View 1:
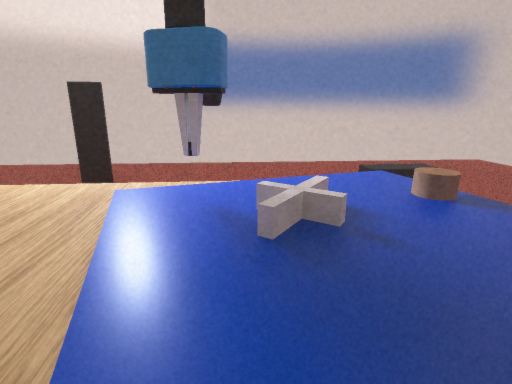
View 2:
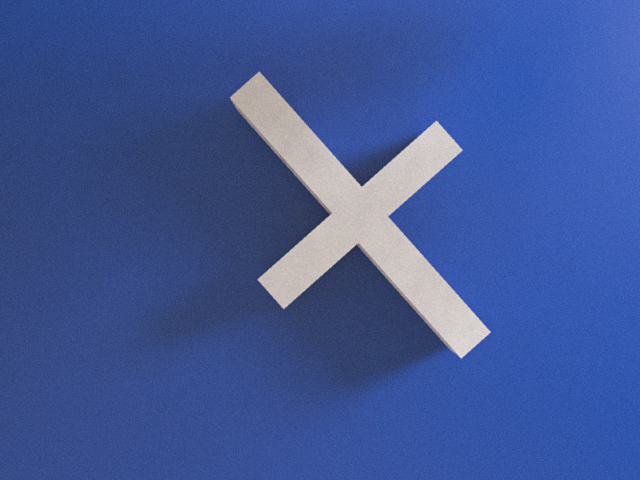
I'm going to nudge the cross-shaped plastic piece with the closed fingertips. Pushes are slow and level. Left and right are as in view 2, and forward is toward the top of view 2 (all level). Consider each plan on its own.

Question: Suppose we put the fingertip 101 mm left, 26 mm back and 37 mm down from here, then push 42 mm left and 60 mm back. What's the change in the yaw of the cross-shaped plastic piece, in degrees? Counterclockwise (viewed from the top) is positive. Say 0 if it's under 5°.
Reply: 27

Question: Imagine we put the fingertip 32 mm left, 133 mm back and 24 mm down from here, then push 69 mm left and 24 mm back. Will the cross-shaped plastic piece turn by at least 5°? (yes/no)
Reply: yes

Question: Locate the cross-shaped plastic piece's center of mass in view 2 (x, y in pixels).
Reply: (358, 216)

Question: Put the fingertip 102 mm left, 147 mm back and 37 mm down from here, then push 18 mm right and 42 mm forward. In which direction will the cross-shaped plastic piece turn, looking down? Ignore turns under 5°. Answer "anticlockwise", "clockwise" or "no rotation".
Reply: anticlockwise

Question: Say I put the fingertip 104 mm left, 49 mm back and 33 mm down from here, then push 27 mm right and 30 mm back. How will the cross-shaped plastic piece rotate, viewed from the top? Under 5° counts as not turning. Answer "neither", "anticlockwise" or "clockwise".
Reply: clockwise

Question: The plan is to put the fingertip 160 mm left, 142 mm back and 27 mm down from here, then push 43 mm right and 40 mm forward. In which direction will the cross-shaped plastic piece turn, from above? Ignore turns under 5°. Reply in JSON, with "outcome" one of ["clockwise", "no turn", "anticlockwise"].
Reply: {"outcome": "no turn"}

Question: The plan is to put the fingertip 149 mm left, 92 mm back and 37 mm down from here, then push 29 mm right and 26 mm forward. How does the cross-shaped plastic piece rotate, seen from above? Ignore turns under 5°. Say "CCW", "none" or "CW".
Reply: CW

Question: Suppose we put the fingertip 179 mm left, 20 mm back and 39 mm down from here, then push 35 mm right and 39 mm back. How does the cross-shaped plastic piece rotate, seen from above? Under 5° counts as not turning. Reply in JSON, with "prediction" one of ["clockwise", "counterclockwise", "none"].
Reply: {"prediction": "none"}
